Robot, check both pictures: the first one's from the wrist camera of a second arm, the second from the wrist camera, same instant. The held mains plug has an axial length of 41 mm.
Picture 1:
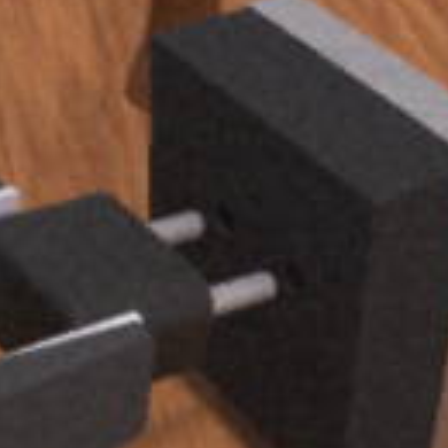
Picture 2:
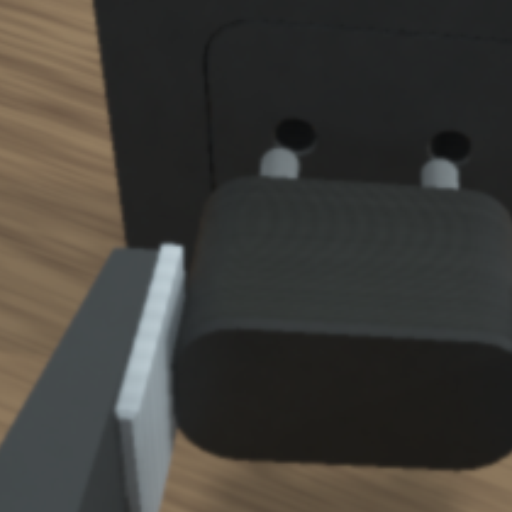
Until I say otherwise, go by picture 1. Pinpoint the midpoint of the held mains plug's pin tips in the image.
[232, 253]
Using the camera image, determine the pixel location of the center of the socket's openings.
[256, 246]
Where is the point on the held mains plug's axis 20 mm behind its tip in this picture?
[130, 283]
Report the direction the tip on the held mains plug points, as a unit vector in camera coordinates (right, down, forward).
[0.85, -0.21, 0.49]
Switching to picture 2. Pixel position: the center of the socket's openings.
[373, 143]
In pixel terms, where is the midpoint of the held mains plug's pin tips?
[360, 167]
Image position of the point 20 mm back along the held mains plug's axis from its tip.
[357, 268]
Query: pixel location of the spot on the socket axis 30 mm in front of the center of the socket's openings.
[358, 322]
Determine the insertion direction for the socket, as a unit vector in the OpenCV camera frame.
[0.03, -0.71, 0.70]
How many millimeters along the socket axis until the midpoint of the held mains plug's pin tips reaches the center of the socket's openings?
3.9 mm
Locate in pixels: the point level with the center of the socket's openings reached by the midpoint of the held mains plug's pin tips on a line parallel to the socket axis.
[361, 147]
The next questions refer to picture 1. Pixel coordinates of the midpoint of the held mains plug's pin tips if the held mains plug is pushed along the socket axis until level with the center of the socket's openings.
[251, 245]
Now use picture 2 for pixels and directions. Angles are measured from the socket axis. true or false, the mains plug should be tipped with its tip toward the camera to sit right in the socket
true
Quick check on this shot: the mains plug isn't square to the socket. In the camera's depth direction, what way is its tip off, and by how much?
Away from the camera, 7°
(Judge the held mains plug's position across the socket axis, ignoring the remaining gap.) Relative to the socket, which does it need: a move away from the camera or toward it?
toward
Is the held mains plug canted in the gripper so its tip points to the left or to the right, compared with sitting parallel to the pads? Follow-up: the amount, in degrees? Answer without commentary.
2° left
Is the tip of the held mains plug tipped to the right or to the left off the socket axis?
Left
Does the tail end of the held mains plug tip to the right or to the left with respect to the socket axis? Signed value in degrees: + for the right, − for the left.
+2
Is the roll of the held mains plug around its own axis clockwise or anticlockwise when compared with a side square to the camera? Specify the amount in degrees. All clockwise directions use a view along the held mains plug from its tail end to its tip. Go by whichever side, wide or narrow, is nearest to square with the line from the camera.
2° clockwise
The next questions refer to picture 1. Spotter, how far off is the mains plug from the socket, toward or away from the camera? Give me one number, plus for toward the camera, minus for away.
-1.5 mm
